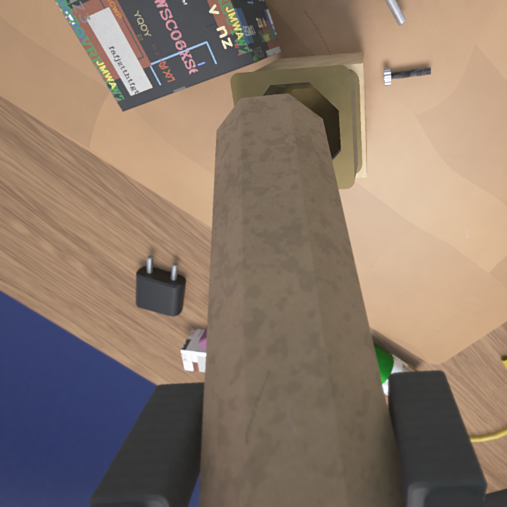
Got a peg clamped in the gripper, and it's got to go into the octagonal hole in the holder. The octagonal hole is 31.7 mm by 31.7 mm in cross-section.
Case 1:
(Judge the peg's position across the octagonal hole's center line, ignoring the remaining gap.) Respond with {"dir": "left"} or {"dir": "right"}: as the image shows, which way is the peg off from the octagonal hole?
{"dir": "left"}
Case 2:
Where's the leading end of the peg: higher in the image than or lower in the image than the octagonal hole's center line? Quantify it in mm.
lower, 2 mm
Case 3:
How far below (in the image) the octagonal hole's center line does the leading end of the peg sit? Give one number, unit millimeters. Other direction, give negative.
2
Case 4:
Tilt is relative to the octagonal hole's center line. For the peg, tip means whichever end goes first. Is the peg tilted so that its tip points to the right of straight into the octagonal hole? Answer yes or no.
no
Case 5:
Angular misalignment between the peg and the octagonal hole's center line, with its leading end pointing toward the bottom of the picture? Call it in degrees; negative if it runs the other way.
-32
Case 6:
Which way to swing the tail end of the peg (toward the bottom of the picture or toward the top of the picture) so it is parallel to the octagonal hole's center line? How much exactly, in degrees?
up, 32 degrees
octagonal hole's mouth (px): (294, 133)
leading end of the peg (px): (273, 142)
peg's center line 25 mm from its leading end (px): (279, 201)
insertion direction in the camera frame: [0.08, -0.39, 0.92]
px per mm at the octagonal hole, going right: 2.8
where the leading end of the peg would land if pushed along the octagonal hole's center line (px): (285, 138)
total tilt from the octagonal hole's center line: 35 degrees
